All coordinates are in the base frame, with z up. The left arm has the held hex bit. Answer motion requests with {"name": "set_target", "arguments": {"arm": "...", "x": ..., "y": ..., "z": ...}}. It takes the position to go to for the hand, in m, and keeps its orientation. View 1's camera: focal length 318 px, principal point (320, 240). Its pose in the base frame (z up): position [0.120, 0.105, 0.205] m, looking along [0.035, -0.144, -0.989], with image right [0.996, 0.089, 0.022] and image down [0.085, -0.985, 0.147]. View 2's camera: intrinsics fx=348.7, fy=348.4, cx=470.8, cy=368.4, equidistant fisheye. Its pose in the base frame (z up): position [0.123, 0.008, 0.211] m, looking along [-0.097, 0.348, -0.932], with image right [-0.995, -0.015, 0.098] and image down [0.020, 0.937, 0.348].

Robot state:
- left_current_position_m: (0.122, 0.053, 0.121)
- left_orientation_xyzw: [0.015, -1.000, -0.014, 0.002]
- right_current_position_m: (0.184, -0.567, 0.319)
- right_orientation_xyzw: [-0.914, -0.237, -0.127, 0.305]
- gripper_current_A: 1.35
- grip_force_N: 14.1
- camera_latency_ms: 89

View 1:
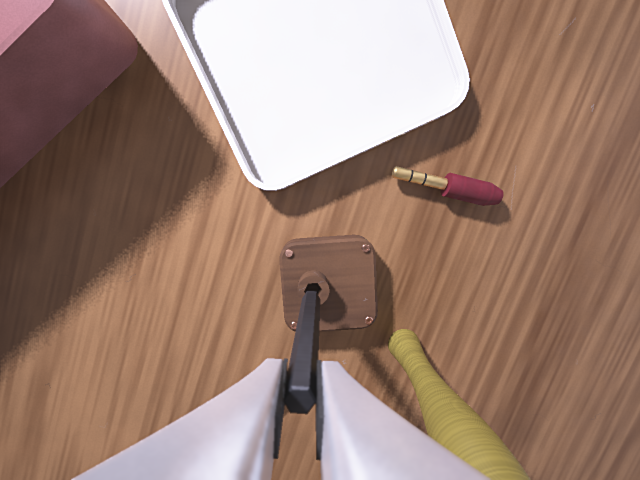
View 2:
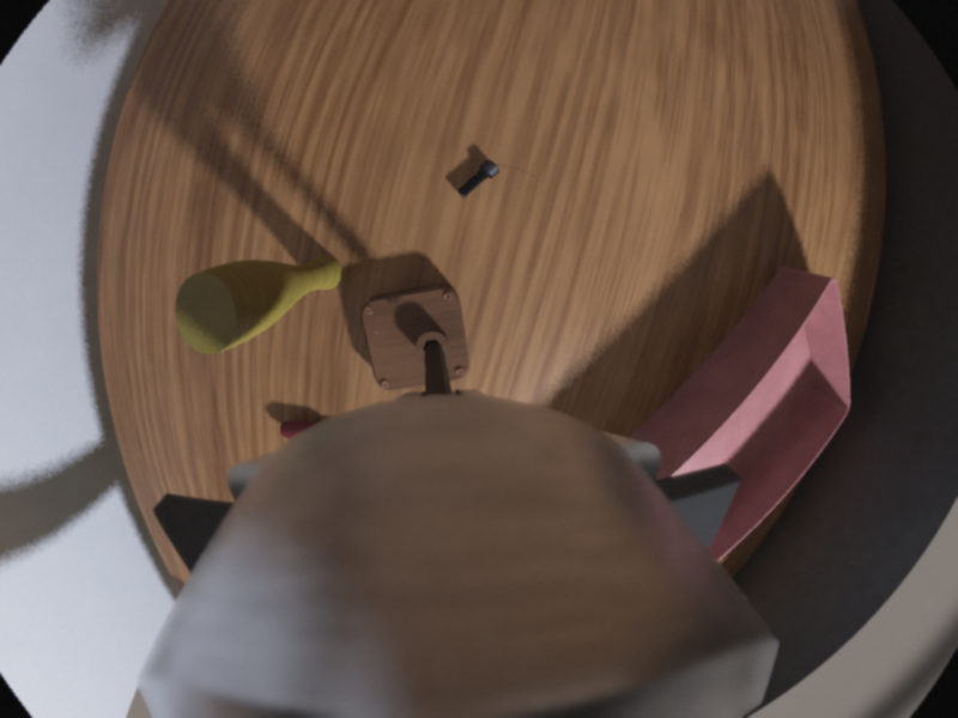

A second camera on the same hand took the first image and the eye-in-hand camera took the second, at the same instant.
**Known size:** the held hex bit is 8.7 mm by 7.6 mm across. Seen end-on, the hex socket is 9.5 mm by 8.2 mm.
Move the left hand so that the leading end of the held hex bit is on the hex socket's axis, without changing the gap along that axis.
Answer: {"name": "set_target", "arguments": {"arm": "left", "x": 0.123, "y": 0.054, "z": 0.121}}
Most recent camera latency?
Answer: 89 ms
